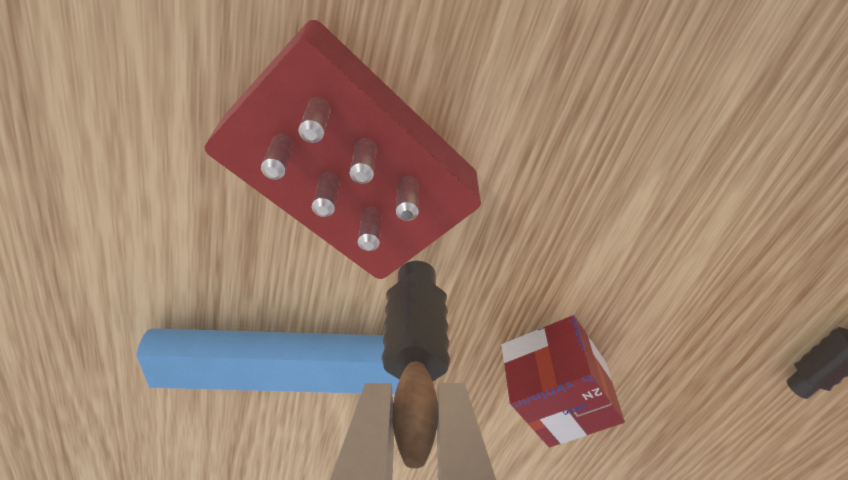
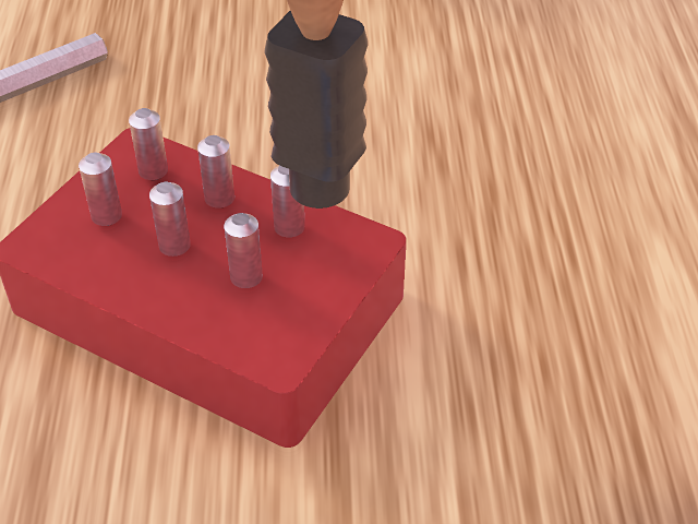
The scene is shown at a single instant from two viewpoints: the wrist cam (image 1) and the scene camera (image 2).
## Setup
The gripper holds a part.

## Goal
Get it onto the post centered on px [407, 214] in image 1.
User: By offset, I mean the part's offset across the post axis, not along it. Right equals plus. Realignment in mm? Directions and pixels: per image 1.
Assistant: -3.2 mm

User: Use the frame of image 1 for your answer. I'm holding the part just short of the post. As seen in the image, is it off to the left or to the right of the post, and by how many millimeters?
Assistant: To the right, 3.2 mm

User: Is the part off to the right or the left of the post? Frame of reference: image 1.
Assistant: It's off to the right.

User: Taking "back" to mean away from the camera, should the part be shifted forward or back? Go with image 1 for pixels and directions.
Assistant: forward

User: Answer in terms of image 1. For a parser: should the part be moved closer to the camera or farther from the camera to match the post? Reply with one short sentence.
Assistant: It should be moved closer to the camera.

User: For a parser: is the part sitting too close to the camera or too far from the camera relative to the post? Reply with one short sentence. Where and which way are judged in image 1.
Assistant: It is too far from the camera.
